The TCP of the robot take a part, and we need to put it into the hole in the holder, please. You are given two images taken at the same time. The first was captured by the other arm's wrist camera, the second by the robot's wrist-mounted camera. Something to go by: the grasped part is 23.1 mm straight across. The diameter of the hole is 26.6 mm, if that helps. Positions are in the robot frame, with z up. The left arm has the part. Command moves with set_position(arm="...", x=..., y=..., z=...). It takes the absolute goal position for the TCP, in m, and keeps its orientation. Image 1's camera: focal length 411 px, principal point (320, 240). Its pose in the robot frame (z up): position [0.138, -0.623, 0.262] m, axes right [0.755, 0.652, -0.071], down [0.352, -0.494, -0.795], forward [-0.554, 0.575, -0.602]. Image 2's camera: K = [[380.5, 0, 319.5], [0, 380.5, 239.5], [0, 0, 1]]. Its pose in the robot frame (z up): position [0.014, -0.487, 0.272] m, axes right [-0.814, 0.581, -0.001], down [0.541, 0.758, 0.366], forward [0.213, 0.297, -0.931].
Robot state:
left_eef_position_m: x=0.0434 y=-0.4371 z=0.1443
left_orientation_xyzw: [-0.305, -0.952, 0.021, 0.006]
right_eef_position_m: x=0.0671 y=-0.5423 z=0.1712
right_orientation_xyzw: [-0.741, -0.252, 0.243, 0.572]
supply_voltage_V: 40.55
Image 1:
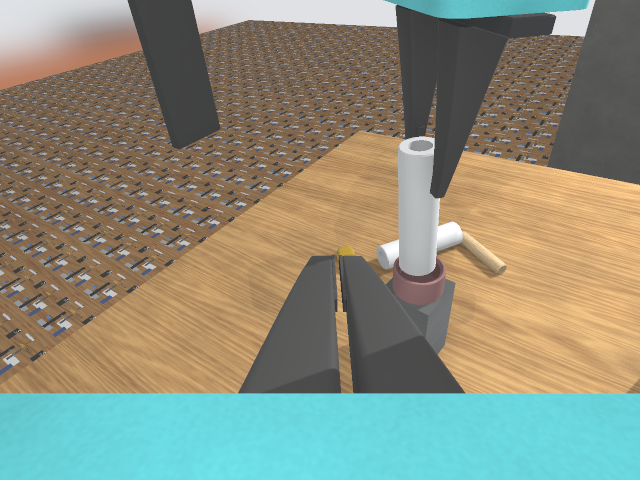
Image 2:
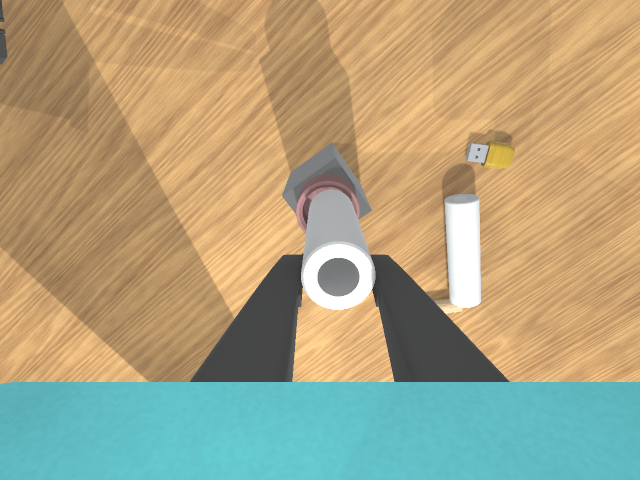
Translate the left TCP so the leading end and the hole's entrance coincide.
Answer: set_position(arm="left", x=0.0454, y=-0.4373, z=0.1426)
